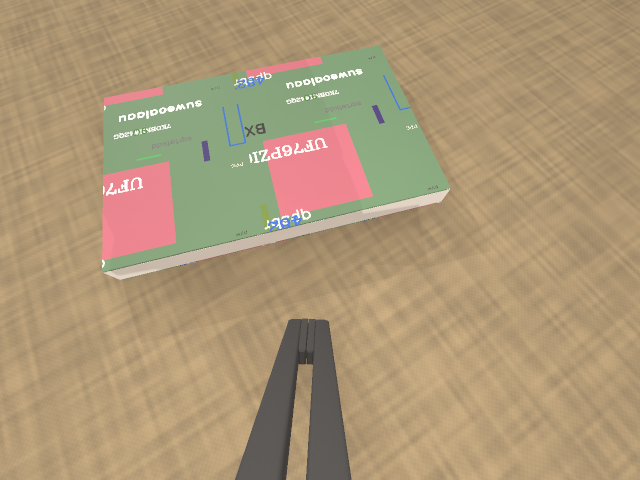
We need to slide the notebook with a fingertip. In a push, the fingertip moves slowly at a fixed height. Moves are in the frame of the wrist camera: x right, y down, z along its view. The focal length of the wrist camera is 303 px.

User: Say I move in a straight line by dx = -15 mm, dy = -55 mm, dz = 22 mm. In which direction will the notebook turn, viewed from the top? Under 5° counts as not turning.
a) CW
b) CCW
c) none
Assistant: c

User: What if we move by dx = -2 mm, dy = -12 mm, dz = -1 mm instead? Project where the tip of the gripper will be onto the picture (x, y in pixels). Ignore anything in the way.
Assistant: (303, 291)

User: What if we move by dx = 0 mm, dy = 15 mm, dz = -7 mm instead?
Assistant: (308, 372)
